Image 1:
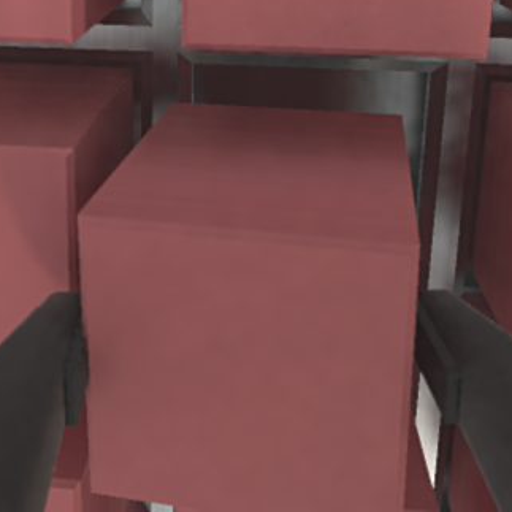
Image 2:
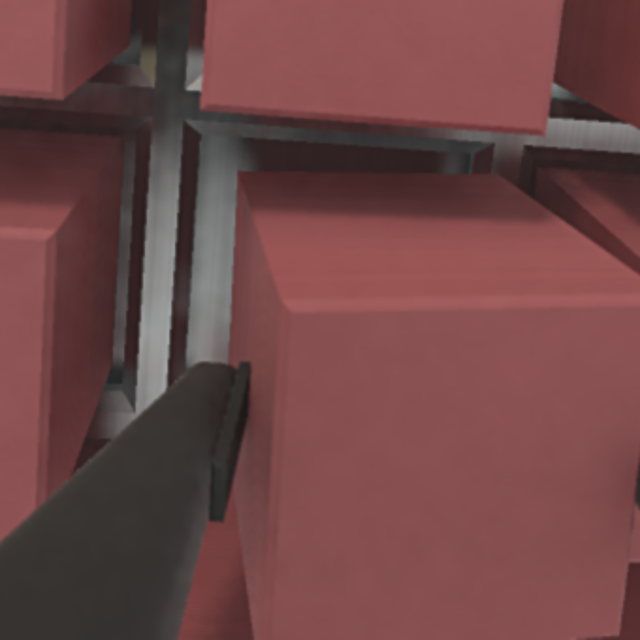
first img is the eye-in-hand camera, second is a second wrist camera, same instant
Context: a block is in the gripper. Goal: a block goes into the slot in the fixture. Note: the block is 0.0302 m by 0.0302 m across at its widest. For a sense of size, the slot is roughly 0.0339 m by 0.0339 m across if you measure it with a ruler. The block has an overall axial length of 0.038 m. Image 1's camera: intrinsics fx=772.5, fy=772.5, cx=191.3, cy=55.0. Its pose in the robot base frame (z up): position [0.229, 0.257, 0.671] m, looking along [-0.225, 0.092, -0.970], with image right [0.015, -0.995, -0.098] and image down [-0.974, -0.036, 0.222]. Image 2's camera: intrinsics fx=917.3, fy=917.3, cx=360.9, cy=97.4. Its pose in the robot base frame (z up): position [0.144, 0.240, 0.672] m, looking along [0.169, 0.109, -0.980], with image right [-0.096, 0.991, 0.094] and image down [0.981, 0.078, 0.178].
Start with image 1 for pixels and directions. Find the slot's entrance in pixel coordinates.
(304, 182)
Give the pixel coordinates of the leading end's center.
(282, 212)
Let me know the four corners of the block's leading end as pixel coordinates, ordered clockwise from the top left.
(179, 106), (396, 118), (385, 317), (182, 295)
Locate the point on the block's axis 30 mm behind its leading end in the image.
(250, 337)
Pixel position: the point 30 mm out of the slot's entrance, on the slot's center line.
(317, 288)
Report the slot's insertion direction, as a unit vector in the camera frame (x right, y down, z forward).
[0.10, -0.22, 0.97]
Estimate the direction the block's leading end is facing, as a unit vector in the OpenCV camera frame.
[0.22, -0.23, 0.95]
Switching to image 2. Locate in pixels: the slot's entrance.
(328, 279)
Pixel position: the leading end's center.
(361, 297)
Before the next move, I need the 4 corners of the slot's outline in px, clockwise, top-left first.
(199, 137), (477, 157), (446, 411), (181, 400)
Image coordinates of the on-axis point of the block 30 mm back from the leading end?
(437, 433)
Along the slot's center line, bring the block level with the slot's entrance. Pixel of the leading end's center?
(355, 272)
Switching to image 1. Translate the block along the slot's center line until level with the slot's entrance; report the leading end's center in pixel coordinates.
(281, 189)
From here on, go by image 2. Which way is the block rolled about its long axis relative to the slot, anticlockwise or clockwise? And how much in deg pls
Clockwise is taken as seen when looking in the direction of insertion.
anticlockwise, 1.4°
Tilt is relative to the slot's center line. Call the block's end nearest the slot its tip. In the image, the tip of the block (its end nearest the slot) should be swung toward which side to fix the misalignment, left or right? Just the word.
right
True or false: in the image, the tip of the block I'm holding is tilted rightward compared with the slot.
False
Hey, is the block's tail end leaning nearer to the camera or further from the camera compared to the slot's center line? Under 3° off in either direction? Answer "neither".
neither
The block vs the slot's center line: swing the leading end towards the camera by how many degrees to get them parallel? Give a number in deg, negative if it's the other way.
-1.3
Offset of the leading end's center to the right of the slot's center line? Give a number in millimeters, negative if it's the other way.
4
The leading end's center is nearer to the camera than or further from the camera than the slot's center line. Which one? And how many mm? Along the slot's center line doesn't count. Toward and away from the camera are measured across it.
0 mm
